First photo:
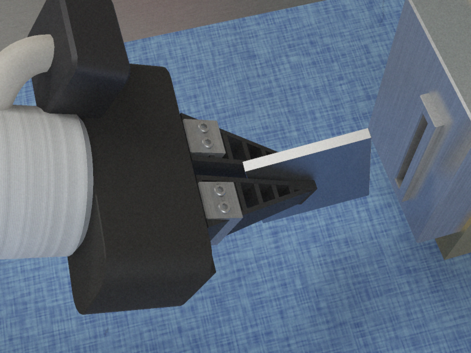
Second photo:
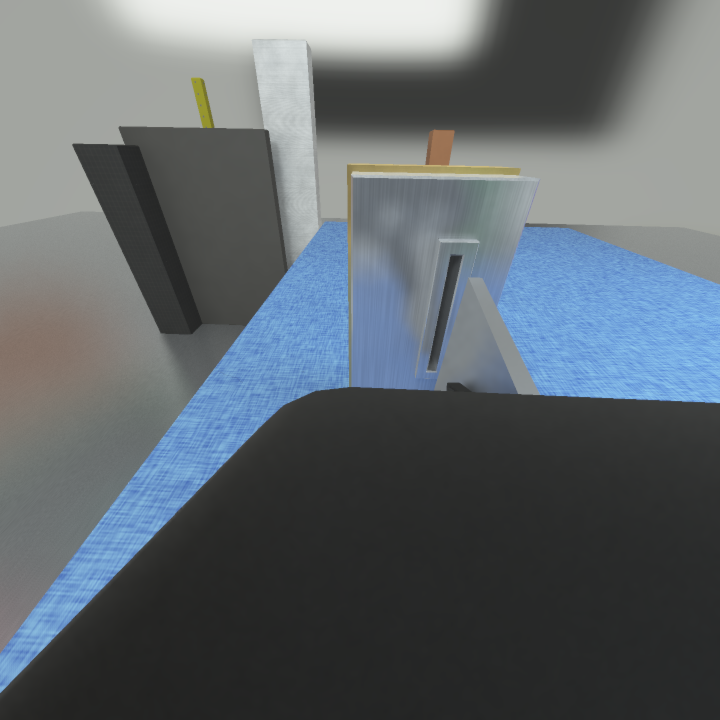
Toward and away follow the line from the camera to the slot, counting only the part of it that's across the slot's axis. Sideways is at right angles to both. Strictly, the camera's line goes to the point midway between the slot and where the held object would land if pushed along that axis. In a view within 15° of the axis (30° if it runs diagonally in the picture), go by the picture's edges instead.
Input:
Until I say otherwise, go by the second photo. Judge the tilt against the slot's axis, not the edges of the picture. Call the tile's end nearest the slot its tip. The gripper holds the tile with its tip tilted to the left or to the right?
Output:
The tip is tilted to the right.
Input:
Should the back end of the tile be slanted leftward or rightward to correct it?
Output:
It should be slanted rightward.
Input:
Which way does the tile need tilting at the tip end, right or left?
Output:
Left
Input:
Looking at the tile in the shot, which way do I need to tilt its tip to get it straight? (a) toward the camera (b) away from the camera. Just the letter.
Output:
b
